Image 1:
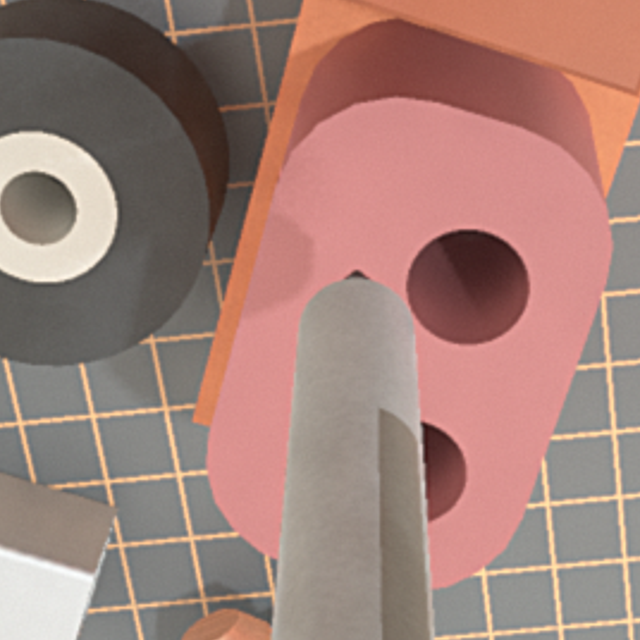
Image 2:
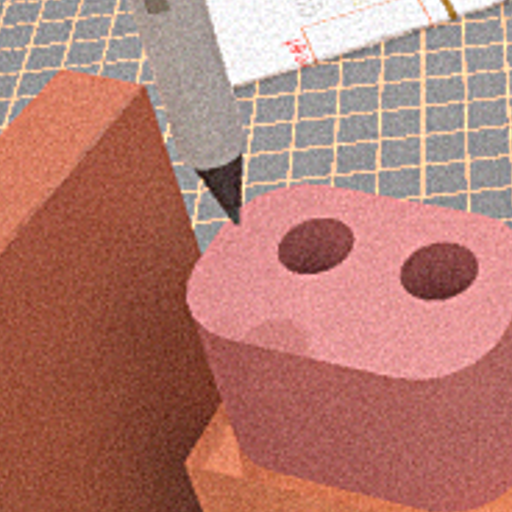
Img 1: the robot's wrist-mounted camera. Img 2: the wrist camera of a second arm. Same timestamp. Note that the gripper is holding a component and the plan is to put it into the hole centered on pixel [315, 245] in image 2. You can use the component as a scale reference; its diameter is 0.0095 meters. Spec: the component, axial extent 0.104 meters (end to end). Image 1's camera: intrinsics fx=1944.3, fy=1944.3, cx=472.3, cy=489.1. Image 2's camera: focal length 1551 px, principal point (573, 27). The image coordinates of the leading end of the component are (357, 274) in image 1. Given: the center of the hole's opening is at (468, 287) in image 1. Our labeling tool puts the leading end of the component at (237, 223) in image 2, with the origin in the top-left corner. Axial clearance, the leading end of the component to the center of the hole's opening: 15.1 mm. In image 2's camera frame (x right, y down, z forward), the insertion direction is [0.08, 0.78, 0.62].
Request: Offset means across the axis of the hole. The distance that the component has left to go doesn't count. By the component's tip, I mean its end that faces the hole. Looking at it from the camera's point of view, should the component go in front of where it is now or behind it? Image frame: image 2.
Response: behind

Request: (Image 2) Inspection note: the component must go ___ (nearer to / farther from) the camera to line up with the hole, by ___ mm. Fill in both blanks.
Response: Farther from, 6.5 mm

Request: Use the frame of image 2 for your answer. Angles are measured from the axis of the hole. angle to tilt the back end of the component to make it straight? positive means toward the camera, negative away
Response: +3°

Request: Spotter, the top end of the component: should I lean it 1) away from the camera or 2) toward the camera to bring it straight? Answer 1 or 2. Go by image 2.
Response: 2

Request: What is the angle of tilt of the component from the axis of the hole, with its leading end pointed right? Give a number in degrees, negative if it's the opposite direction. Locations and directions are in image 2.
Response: 0

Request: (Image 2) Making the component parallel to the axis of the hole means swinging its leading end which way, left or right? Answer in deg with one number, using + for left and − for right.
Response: 0

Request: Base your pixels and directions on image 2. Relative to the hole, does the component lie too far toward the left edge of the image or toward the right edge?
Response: It lies too far toward the left edge.

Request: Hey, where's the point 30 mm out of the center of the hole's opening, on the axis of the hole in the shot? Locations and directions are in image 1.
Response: (467, 418)

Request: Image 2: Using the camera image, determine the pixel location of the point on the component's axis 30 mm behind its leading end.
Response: (185, 56)

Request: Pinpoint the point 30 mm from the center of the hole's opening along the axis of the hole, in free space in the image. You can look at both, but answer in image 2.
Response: (276, 99)

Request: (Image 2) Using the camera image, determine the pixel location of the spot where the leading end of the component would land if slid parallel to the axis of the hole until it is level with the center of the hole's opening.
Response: (259, 294)

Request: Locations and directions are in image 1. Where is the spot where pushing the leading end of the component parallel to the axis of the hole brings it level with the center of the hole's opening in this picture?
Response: (365, 218)

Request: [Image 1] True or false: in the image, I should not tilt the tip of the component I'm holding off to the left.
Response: True

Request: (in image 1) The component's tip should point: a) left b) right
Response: b
